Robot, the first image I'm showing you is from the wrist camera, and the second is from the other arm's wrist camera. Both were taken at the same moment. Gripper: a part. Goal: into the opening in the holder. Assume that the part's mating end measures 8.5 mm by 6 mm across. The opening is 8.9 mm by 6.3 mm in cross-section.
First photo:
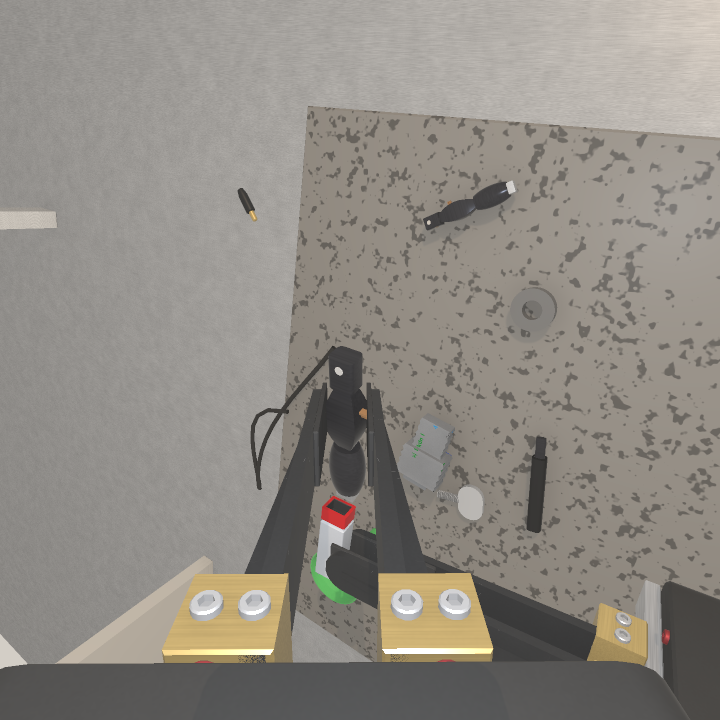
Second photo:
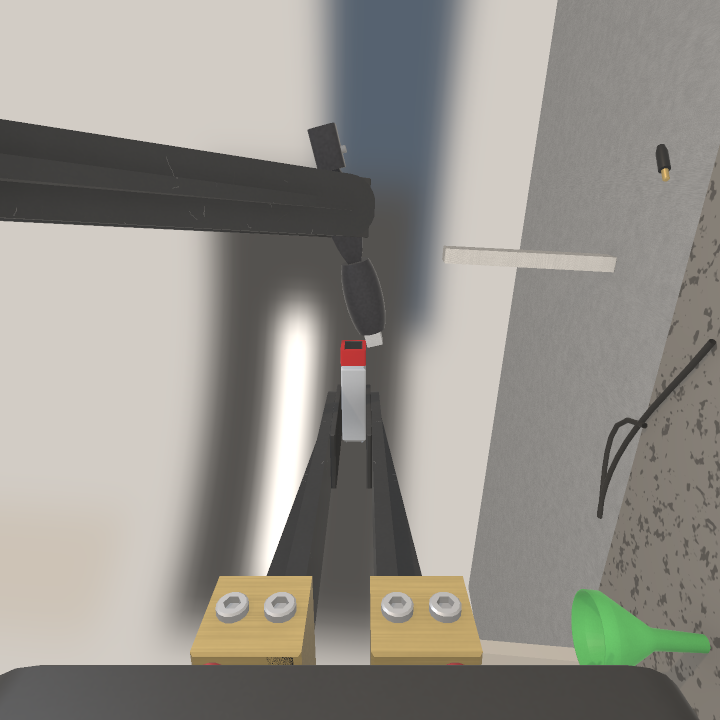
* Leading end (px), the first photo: (347, 494)
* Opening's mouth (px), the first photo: (339, 506)
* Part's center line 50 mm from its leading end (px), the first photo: (346, 412)
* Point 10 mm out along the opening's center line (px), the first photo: (341, 488)
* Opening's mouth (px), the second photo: (353, 345)
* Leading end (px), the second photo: (375, 342)
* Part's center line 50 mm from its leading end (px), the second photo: (342, 211)
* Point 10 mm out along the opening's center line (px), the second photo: (353, 320)
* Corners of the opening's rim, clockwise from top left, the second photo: (345, 341), (361, 341), (361, 348), (344, 349)
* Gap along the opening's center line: 0.0008 m
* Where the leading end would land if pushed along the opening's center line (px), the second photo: (375, 344)
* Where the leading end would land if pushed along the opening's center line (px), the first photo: (347, 496)
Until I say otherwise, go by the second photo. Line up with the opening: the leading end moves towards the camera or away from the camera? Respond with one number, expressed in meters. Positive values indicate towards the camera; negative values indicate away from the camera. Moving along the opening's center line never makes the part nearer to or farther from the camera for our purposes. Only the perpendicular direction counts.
+0.0005
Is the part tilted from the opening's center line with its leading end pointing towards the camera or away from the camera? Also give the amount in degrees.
Away, 0.1°
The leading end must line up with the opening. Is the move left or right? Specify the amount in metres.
Left, 0.0083 m
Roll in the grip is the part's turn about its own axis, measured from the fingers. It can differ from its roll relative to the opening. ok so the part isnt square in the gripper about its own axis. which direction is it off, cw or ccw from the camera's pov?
cw
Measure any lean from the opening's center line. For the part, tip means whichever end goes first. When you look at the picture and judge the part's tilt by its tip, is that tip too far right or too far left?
The tip is too far right.
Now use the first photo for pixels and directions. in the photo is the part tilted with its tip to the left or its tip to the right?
right
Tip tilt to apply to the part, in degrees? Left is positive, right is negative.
+5.7°
